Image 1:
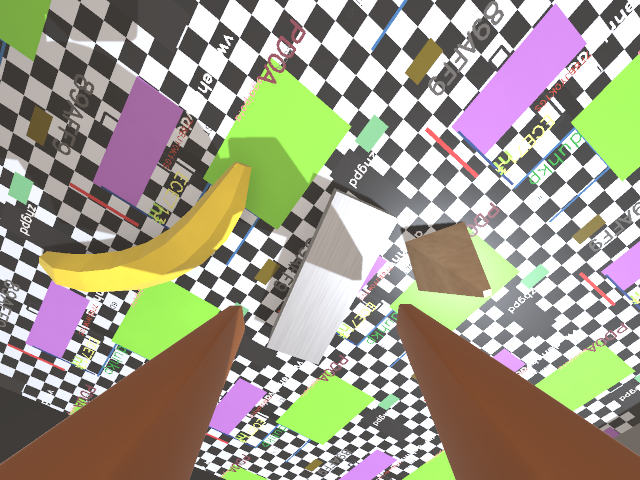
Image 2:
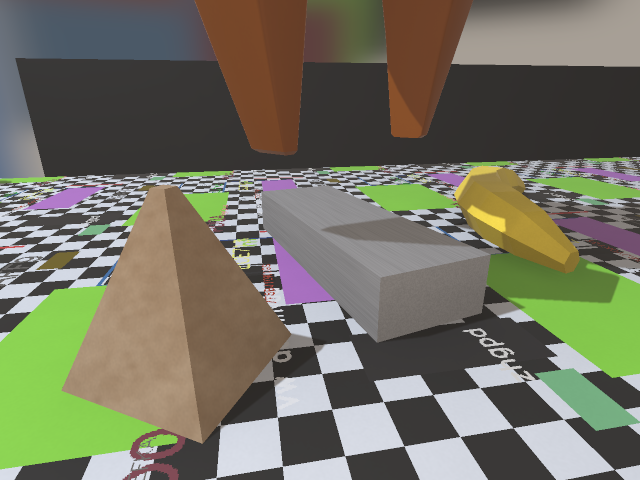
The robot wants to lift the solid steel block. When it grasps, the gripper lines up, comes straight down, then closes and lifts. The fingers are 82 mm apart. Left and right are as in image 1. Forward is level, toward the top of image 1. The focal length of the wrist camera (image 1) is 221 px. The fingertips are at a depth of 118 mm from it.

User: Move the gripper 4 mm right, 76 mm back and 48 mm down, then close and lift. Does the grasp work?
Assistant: No
